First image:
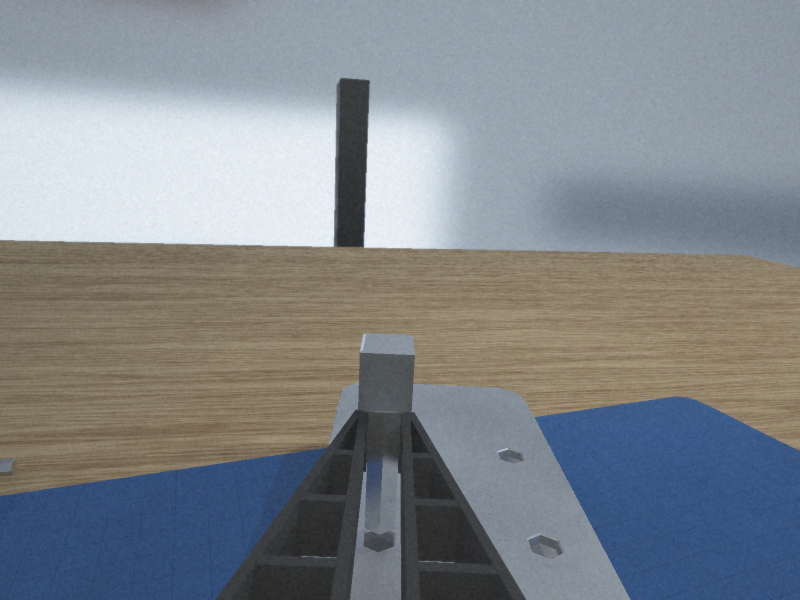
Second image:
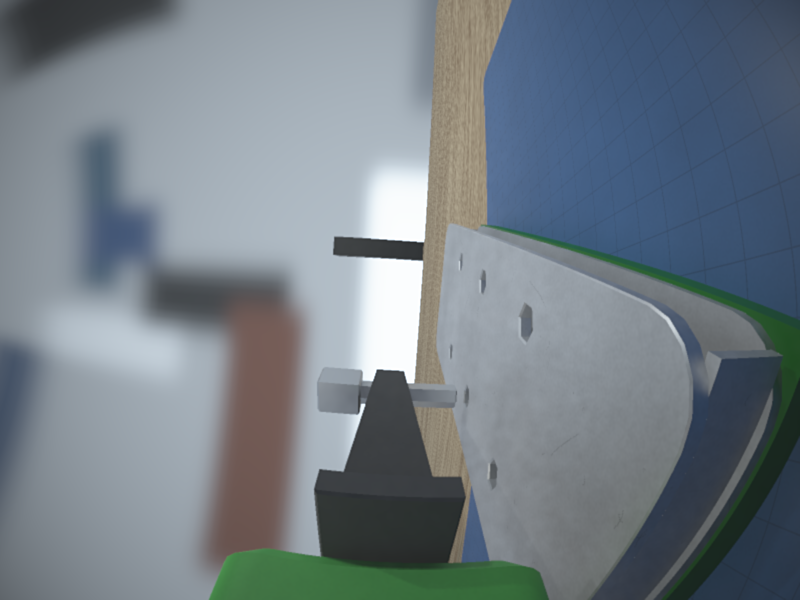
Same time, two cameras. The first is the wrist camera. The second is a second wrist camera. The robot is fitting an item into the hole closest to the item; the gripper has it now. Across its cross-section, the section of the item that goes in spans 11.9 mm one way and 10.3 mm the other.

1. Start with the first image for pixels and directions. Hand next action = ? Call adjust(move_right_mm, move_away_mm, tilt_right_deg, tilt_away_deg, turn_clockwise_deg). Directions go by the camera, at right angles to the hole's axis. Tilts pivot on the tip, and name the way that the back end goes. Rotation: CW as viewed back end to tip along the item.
adjust(-0.1, 0.0, 0, 0, 0)
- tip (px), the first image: (379, 524)
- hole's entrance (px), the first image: (378, 538)
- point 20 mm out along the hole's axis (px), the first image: (381, 488)
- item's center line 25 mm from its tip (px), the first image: (382, 460)
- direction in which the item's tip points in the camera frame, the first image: [-0.05, 0.96, 0.26]
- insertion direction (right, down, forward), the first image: [-0.05, 0.97, 0.26]
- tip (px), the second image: (454, 396)
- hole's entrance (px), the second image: (466, 397)
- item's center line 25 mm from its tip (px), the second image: (405, 394)
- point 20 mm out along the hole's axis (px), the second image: (426, 395)
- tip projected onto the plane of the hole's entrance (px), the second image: (466, 396)
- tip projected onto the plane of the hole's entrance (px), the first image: (379, 538)
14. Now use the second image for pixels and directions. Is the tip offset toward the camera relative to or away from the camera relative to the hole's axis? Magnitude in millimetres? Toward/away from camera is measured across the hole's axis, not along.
0.0 mm
